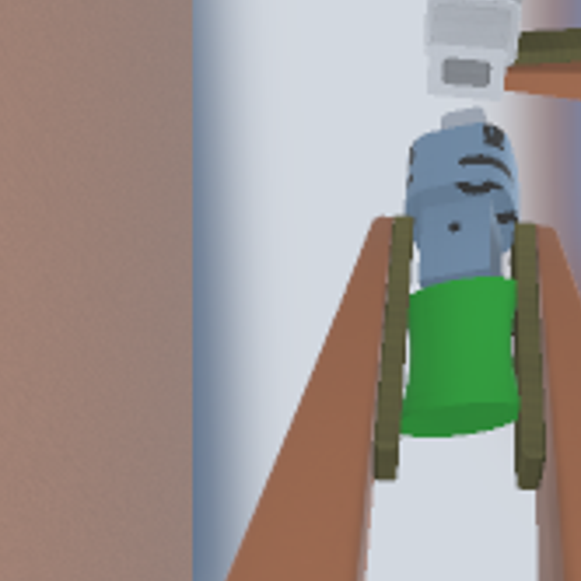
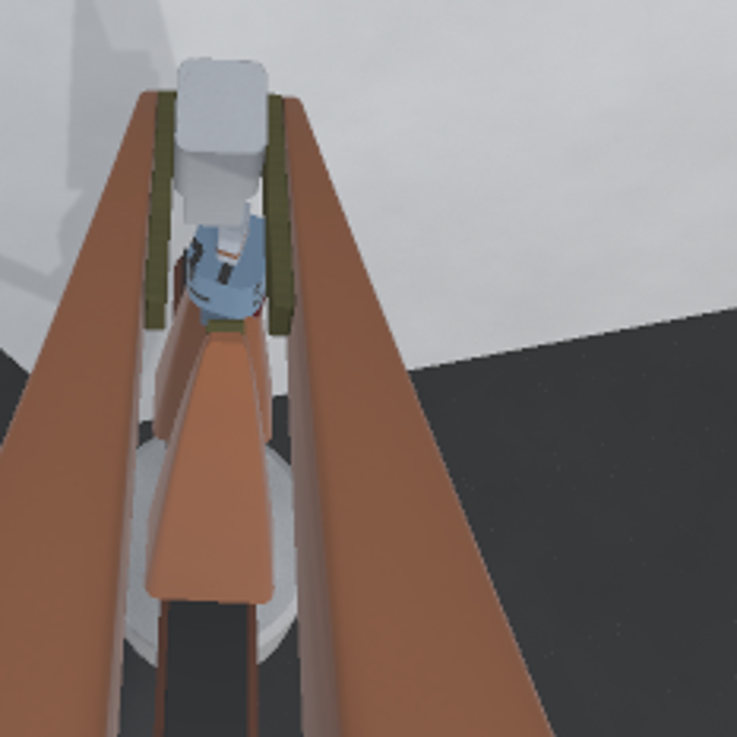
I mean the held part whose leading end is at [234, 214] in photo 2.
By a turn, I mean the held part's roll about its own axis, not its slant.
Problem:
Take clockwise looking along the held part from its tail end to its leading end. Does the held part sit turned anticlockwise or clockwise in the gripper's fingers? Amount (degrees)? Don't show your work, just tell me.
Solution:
Anticlockwise, 18 degrees
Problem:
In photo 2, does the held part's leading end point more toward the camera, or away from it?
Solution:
Toward
